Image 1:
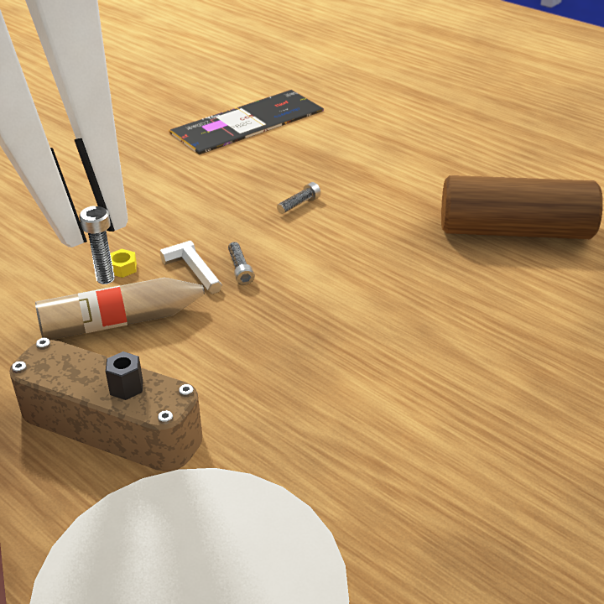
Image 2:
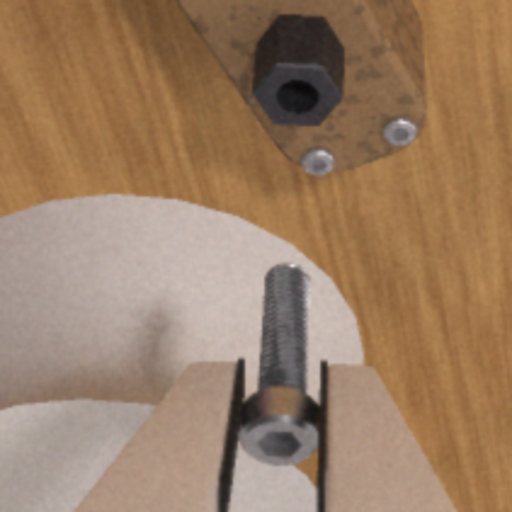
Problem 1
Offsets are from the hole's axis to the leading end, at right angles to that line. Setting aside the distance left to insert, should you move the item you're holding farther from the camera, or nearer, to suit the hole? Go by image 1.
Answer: Nearer
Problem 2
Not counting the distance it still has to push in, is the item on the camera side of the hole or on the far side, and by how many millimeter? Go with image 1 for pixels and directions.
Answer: On the far side, 0.7 mm.
